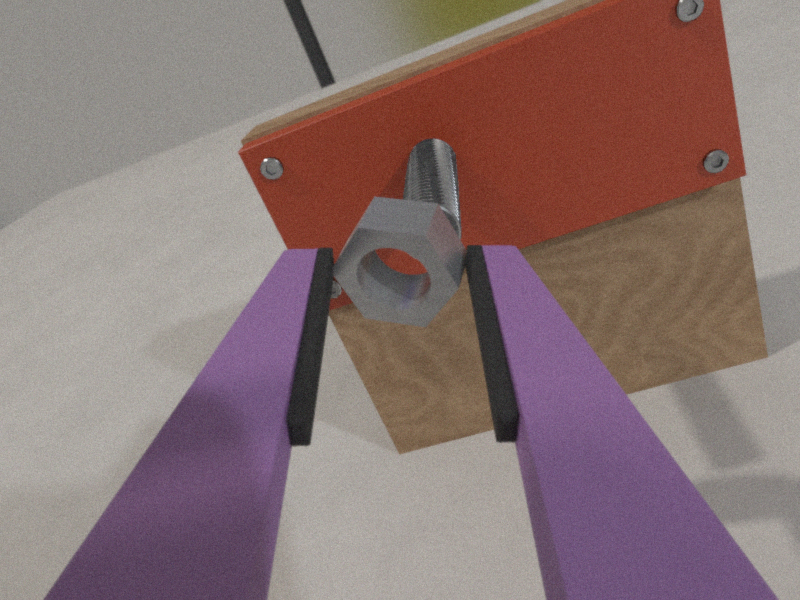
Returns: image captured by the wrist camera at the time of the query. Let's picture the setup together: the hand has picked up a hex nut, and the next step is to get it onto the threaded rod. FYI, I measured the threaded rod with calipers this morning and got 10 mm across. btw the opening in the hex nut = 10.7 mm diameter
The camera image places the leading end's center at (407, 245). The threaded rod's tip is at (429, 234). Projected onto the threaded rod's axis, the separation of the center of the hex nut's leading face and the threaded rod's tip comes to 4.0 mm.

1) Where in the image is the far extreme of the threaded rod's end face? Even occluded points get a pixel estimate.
(427, 262)
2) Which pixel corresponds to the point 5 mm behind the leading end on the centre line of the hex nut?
(399, 265)
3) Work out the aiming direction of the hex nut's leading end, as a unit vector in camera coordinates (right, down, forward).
[0.24, -0.62, 0.74]
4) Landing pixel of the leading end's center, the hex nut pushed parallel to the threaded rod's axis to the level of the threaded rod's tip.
(408, 234)
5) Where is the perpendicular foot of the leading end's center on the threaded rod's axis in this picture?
(429, 245)
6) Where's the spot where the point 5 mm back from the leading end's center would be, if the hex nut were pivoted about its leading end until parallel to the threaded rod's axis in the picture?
(406, 260)
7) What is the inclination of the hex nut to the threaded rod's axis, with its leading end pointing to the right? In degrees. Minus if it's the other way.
11
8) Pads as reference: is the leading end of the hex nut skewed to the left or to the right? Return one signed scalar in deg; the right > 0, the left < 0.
15
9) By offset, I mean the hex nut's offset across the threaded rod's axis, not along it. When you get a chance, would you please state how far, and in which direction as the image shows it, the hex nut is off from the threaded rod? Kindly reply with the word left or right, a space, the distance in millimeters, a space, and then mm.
left 3.2 mm
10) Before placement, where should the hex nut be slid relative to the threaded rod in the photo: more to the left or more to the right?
It should be slid more to the right.
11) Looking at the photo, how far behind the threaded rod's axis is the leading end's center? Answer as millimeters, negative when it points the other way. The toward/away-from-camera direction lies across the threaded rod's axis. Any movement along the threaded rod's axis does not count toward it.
0.3
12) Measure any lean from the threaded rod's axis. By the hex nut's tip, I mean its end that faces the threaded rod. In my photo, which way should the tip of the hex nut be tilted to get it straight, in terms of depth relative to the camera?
Away from the camera
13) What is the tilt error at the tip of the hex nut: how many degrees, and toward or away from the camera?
11° toward the camera
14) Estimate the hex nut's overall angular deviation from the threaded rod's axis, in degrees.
15
